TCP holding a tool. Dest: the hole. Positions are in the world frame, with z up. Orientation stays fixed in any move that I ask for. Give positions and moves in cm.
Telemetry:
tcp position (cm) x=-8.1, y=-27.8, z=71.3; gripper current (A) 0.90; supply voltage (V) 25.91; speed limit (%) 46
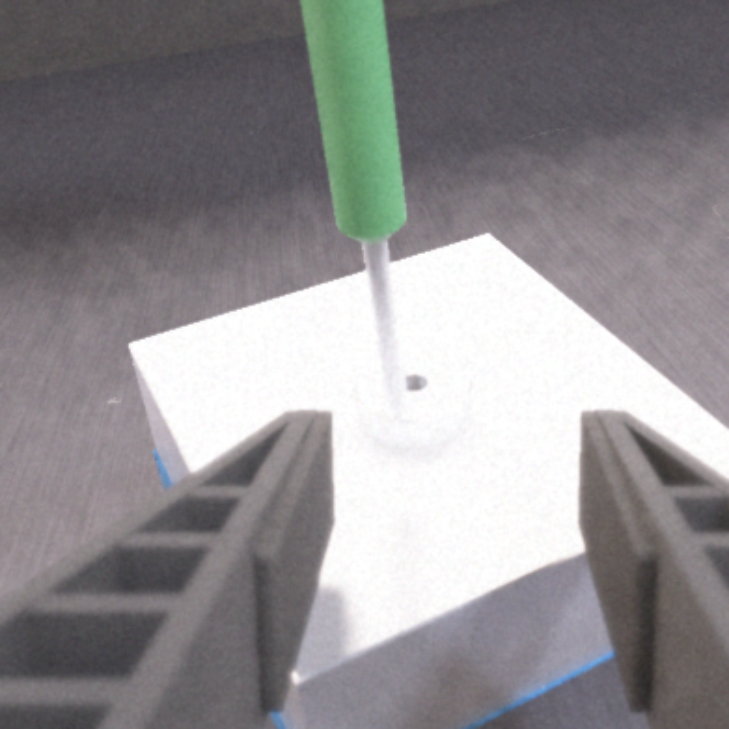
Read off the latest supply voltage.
25.91 V
